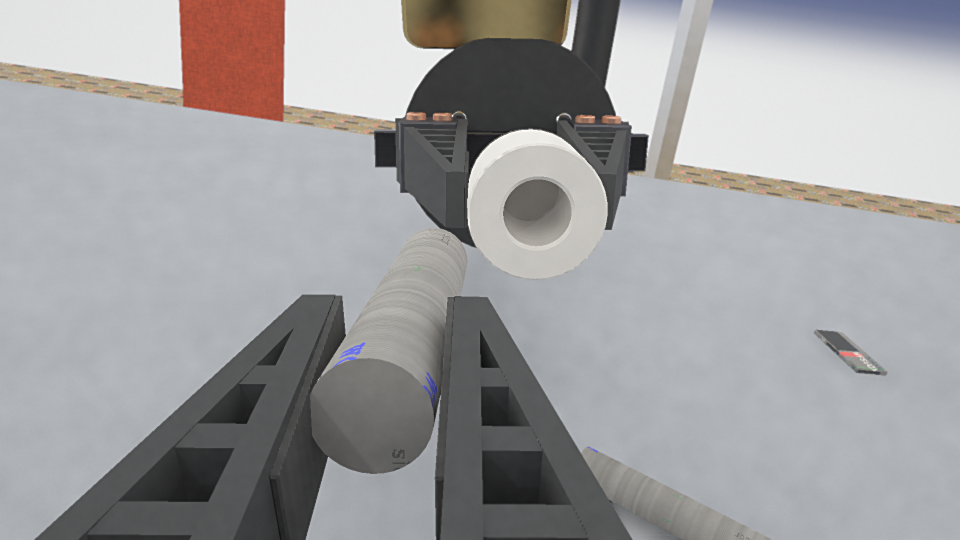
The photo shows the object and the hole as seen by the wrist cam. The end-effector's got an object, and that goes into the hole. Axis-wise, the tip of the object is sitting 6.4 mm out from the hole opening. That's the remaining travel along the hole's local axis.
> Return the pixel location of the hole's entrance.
(537, 214)
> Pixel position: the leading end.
(434, 260)
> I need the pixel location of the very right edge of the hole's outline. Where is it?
(572, 211)
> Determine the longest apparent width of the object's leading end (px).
67
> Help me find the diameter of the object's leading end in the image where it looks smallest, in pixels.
64
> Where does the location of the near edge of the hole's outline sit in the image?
(536, 180)
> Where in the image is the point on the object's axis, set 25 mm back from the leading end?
(416, 302)
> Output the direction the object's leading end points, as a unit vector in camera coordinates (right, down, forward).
[0.03, -0.26, 0.96]
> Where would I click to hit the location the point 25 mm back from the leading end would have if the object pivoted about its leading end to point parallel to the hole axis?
(424, 311)
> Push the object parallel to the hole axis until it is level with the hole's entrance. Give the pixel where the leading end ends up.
(435, 250)
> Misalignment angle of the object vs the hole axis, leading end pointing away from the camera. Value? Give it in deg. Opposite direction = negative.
3
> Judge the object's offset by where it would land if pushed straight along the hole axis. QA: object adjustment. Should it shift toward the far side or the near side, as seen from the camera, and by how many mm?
Near side, 6 mm
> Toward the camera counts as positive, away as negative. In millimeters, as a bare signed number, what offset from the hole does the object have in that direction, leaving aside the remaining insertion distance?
-6
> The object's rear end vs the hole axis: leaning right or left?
left
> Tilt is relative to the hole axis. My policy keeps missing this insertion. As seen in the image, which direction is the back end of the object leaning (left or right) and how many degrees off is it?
Left, 2 degrees
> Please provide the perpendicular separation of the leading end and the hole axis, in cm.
2.1
